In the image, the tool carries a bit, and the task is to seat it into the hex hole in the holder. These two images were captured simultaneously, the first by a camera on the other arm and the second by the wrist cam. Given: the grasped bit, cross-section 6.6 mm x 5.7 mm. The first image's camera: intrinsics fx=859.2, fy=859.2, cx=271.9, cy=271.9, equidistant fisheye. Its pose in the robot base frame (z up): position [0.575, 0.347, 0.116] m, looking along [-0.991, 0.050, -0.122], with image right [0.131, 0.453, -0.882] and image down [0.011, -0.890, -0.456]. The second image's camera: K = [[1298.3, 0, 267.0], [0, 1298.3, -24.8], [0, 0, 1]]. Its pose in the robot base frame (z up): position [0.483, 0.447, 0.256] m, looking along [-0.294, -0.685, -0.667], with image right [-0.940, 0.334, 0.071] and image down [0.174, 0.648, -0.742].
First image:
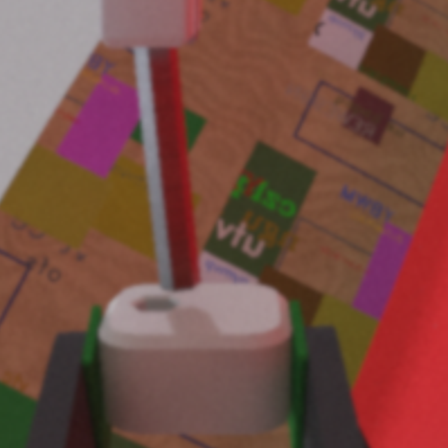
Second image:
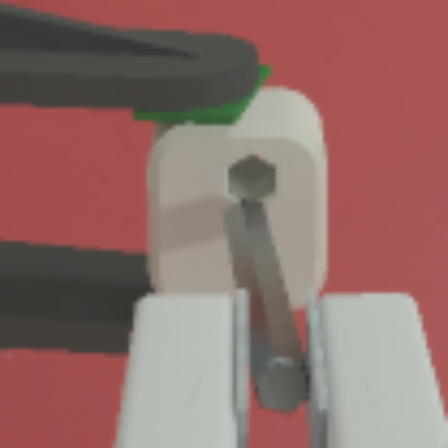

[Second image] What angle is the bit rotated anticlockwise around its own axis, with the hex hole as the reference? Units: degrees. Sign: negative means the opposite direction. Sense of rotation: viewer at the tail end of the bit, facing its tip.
13
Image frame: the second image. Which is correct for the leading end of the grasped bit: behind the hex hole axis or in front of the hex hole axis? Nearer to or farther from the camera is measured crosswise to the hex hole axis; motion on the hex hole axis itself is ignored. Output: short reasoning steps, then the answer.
The second image: tip at (245,219), hex hole at (251,181)
The first image: tip at (181,287), hex hole at (155,302)
Let g be the gap along the axis, d the offset away from the second image's camera, and s the offset to the right in the second image
s ≈ -0.9 mm
In the second image it looks 5.1 mm out along the axis: 0.4 g + 0.92 d + 0.01 s = 5.1
In the first image it looks 2.3 mm out along the axis: 0.94 g - 0.03 d + 0.35 s = 2.3
Solving: g = 2.9 mm, d = 4.3 mm
Answer: Behind
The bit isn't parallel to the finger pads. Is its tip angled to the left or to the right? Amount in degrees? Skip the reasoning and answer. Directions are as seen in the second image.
4 degrees left
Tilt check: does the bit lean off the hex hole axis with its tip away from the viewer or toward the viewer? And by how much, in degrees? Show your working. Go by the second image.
If it were straight, the bit would be seen about 25° from end-on
It's seen about 20° from end-on
Its tail end leans 25 - 20 = 5° toward the viewer, so its tip points away from the viewer
Answer: 5 degrees away
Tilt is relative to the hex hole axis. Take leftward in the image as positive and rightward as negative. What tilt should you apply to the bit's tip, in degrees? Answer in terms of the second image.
-4°
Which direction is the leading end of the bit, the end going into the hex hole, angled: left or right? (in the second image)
left
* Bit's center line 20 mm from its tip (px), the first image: (167,162)
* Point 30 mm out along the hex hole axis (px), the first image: (149,117)
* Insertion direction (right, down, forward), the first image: [-0.01, 0.95, 0.32]
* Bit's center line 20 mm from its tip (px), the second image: (258,275)
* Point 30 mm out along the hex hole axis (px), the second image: (253,284)
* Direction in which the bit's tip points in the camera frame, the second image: [-0.09, -0.16, 0.98]
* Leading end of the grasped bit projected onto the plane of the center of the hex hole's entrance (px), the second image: (245,210)
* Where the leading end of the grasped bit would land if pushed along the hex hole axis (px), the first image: (181,304)
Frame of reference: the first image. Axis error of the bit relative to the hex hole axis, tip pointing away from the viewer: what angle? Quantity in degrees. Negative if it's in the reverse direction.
-5
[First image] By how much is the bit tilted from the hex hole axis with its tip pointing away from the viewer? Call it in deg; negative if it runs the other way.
-5
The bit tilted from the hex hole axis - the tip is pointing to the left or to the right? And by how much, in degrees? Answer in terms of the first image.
5 degrees right
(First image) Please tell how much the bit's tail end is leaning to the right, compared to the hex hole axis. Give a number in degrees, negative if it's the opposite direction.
-5
